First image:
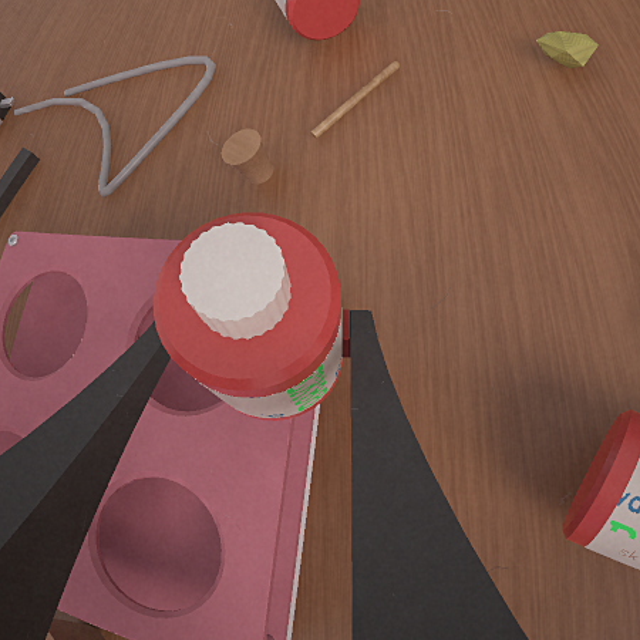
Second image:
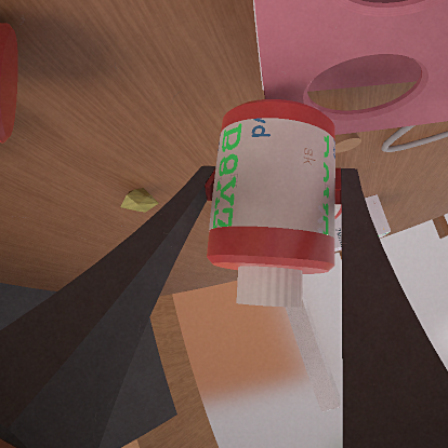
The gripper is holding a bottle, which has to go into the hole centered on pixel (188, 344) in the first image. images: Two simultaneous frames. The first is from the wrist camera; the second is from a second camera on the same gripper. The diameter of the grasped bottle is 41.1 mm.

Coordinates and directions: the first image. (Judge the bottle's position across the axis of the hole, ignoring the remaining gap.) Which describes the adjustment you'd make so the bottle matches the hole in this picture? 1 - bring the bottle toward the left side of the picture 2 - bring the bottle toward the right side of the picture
1
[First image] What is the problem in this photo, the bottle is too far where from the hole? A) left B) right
B
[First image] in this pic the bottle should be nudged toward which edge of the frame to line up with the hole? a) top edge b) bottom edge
a
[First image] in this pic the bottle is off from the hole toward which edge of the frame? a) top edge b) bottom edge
b
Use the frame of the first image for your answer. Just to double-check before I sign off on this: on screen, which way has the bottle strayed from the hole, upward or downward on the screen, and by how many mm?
Downward, 7.1 mm
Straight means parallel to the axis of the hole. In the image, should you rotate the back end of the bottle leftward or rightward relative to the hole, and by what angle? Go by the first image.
Leftward, 9°
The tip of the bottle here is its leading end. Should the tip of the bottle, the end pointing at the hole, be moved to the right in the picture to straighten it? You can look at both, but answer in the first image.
Yes
